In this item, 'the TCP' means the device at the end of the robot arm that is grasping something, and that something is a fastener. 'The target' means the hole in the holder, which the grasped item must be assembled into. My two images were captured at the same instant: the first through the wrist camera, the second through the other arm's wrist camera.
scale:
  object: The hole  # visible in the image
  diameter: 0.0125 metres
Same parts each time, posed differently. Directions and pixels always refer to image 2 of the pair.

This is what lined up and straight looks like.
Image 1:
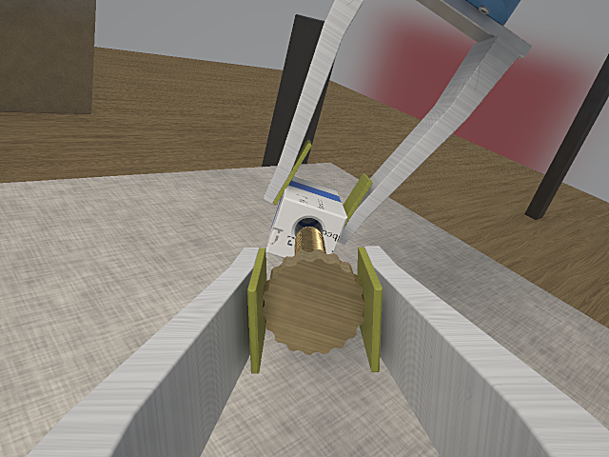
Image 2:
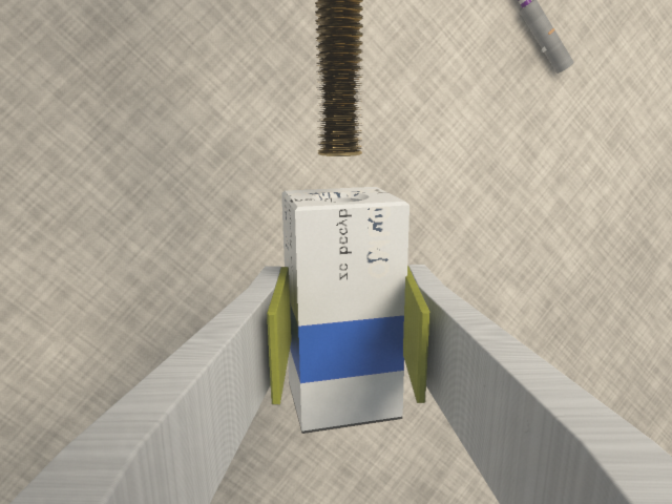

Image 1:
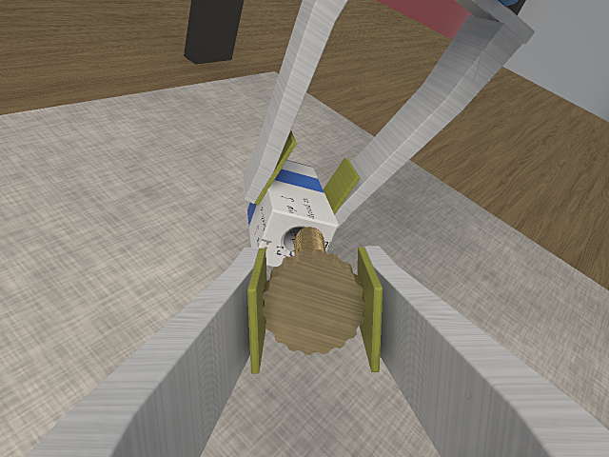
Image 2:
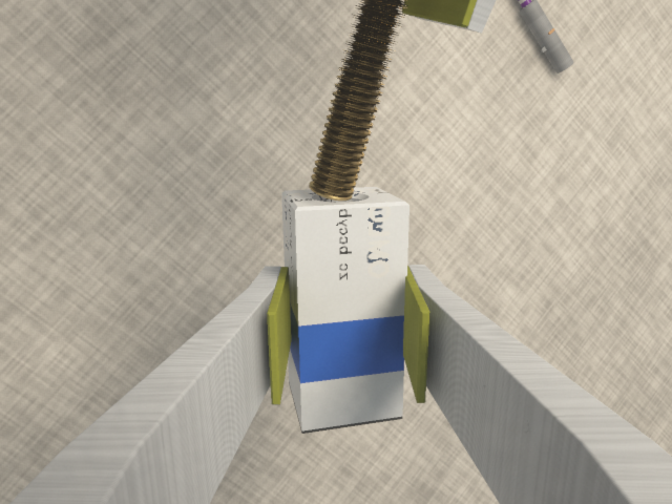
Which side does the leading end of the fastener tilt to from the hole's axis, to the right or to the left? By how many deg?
15° left

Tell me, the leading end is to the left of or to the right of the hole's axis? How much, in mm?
2.6 mm left
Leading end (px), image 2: [330, 192]
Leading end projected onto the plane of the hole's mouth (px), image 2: [330, 199]
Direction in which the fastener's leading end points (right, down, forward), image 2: [-0.26, 0.88, 0.40]

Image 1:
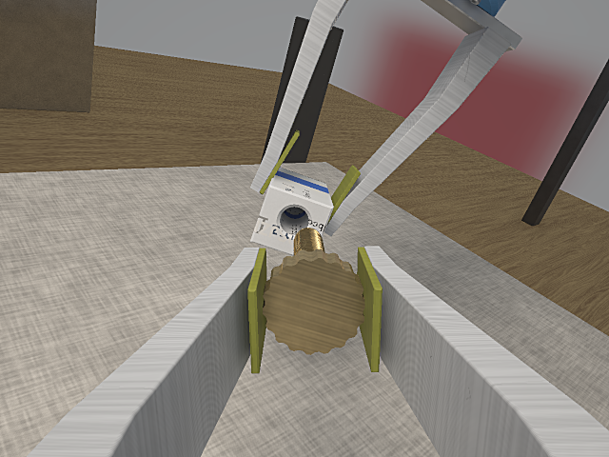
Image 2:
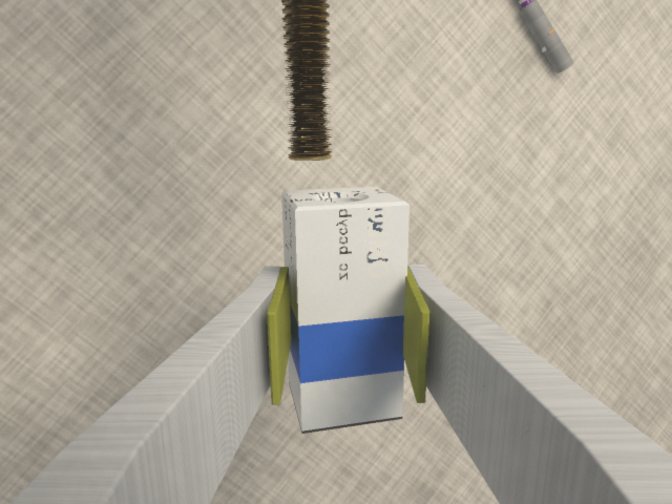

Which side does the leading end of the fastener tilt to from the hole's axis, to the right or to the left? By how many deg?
1° right

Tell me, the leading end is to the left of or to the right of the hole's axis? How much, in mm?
7.8 mm left
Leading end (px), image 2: [310, 158]
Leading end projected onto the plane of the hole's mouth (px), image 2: [311, 196]
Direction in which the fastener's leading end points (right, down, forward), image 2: [0.02, 0.96, 0.28]

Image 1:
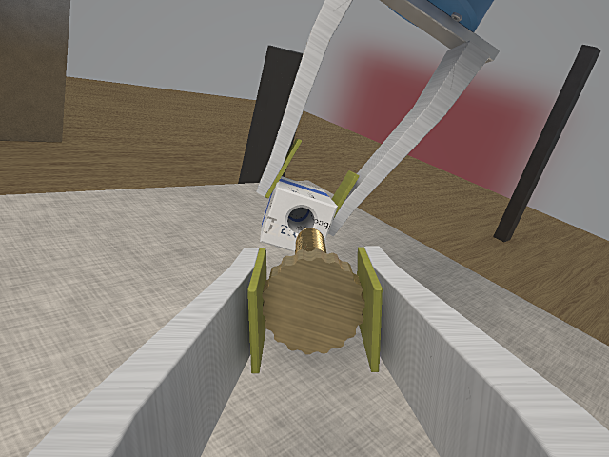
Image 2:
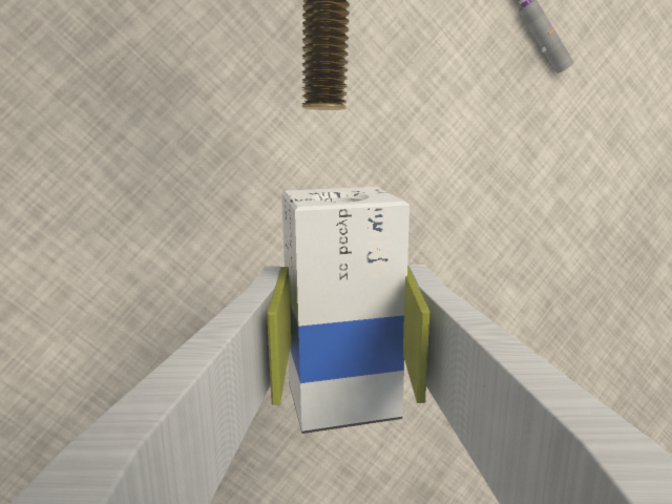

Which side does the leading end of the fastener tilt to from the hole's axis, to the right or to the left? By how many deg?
2° left

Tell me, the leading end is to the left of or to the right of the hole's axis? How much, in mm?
4.0 mm left
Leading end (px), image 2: [324, 108]
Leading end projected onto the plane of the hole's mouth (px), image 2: [325, 195]
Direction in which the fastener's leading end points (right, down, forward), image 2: [-0.02, 0.98, 0.20]

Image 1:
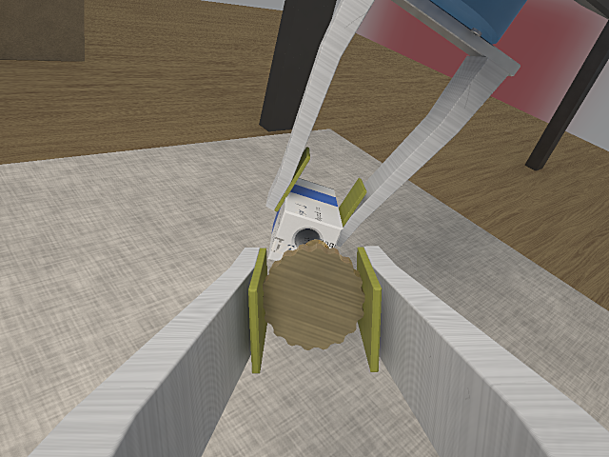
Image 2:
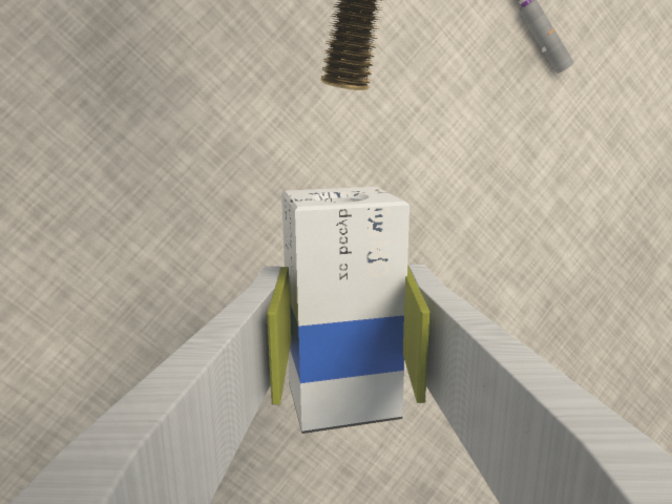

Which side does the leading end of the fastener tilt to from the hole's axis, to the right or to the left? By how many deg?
10° left

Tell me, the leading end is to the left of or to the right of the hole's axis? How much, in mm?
1.2 mm right
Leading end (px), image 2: [344, 85]
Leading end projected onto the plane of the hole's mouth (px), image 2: [344, 202]
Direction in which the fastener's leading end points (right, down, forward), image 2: [-0.16, 0.89, 0.44]

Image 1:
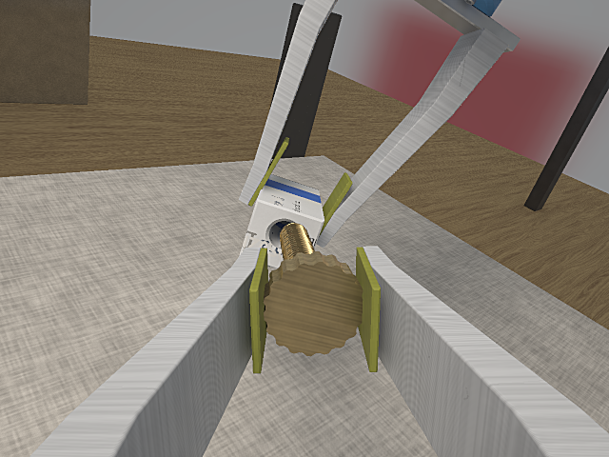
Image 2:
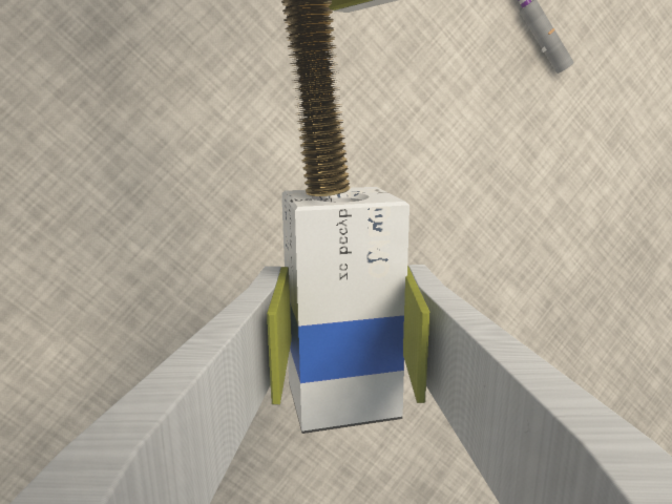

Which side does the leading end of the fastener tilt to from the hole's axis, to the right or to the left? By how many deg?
6° right

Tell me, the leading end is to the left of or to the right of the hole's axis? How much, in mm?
3.2 mm left
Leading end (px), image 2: [328, 191]
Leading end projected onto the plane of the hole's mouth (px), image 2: [328, 198]
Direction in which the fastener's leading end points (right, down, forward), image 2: [0.11, 0.94, 0.31]
